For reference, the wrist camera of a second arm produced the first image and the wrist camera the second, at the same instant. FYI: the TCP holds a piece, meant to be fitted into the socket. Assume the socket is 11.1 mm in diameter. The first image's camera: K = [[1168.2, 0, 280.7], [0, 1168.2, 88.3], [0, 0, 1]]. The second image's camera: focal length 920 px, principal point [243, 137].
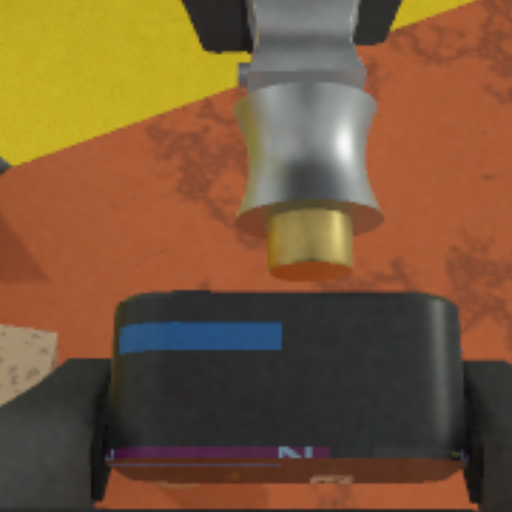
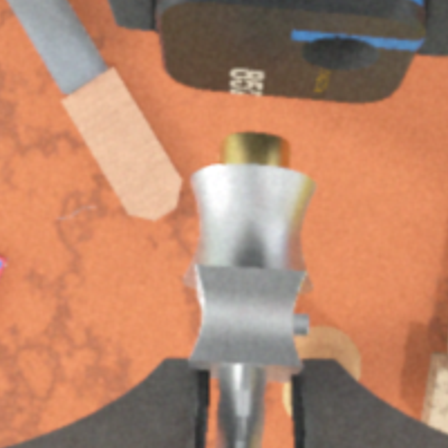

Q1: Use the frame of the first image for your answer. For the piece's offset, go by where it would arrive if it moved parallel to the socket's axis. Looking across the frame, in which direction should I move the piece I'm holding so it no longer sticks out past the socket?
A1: To the left.
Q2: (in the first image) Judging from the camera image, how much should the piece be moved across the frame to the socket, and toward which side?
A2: 10.6 mm toward the left
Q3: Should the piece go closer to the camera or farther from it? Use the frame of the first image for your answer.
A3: Closer
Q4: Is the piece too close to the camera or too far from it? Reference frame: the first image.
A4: Too far
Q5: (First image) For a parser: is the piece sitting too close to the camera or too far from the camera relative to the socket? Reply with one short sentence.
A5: It is too far from the camera.
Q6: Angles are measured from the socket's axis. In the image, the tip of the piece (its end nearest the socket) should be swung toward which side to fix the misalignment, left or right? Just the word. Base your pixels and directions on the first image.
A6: left
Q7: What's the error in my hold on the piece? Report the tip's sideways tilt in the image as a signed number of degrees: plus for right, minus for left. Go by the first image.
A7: 2°
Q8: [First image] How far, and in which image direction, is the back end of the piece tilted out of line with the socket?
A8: 2° to the left
